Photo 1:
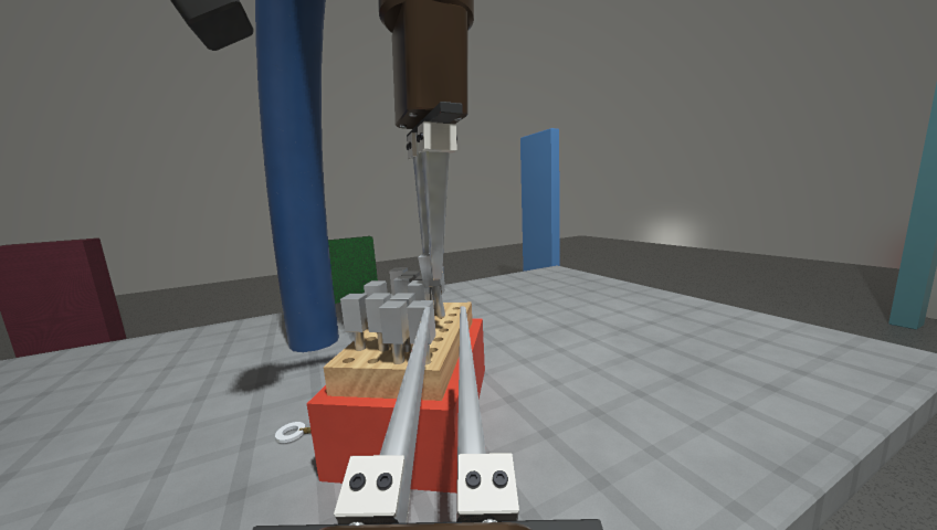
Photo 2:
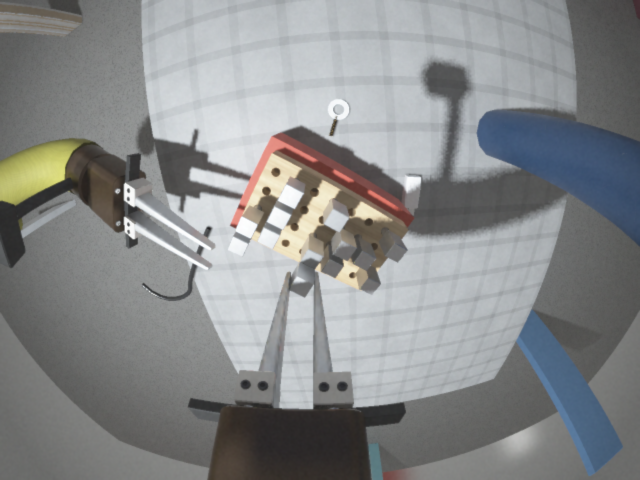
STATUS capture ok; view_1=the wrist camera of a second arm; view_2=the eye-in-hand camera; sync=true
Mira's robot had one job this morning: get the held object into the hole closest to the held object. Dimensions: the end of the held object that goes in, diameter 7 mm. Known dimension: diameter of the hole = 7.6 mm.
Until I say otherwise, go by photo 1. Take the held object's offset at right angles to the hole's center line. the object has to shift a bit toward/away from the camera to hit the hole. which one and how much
toward, 2.1 mm

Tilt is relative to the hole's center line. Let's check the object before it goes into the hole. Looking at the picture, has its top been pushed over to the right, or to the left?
Left

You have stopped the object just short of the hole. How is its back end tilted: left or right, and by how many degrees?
Left, 7°

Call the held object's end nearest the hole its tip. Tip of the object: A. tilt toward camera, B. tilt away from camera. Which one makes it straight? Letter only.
A

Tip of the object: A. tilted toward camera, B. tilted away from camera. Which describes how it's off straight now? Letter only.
B

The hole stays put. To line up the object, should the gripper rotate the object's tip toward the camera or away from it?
Rotate the tip 3° toward the camera.
